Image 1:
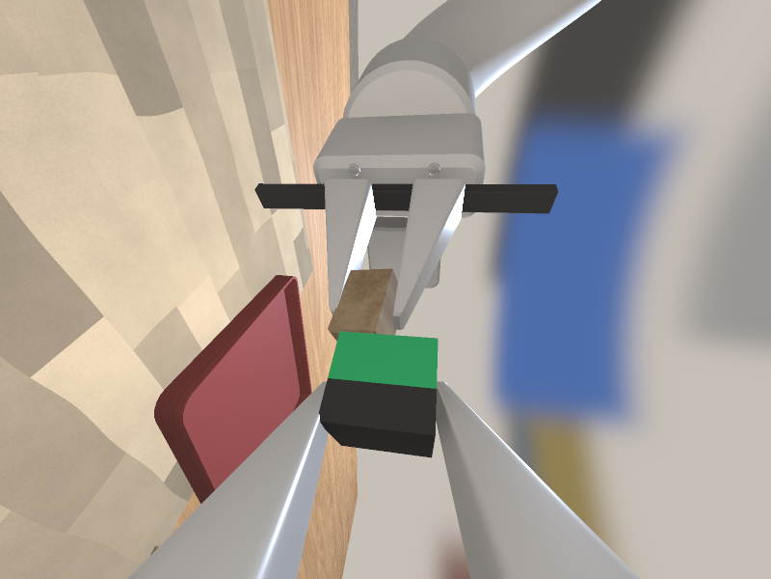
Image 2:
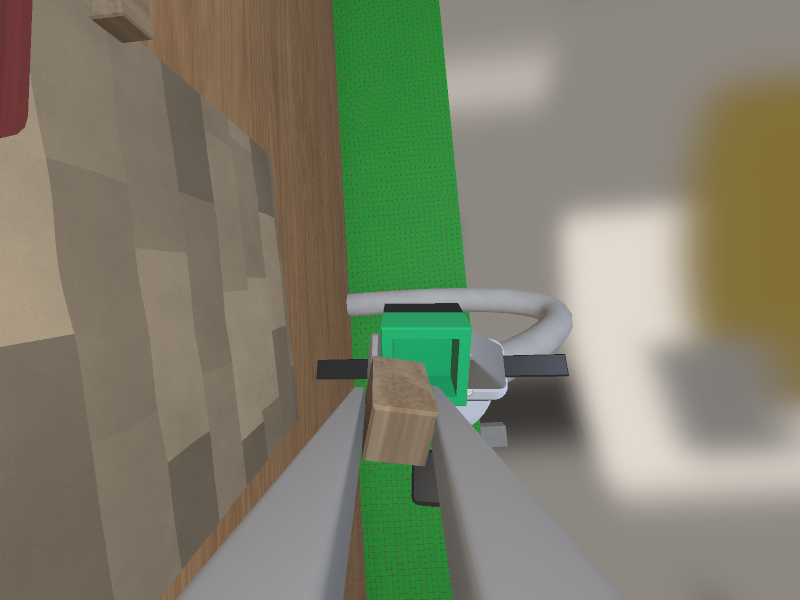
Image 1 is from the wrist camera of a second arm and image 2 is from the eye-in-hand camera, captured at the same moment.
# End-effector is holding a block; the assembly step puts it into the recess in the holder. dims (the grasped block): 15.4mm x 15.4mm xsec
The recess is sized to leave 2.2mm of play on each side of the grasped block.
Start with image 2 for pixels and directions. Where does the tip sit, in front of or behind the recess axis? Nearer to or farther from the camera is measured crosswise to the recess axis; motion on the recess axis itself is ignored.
behind
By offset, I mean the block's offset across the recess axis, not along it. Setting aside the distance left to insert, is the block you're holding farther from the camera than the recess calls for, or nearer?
Farther
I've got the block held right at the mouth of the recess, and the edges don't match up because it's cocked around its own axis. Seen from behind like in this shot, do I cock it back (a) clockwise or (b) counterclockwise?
b
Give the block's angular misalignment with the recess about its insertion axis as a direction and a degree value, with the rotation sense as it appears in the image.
clockwise 11 deg
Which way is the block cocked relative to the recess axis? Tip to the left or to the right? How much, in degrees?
left, 5°
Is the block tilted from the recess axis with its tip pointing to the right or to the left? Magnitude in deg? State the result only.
left, 5°
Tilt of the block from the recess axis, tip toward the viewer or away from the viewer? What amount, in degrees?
0°
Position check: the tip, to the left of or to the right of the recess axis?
left
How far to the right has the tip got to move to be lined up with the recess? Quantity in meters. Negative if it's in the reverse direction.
0.0099
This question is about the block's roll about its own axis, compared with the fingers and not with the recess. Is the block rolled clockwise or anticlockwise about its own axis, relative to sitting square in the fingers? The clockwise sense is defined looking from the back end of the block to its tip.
clockwise
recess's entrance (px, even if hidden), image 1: (391,356)
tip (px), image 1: (359,345)
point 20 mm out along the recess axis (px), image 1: (398,303)
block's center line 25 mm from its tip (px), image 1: (378,283)
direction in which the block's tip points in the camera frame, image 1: [-0.22, 0.77, -0.59]
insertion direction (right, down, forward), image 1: [-0.14, 0.79, -0.60]
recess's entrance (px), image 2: (425,368)
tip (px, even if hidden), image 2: (393,380)
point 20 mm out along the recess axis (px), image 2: (431,410)
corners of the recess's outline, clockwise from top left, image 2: (392,339), (459,339), (456,397), (393,396)
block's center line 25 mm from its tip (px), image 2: (400,438)
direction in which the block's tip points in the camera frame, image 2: [-0.08, -0.29, 0.95]
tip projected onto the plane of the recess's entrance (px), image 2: (393,378)
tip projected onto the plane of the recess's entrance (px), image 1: (358,348)
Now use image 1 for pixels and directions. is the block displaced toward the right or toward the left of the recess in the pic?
toward the left
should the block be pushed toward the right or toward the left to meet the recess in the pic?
toward the right
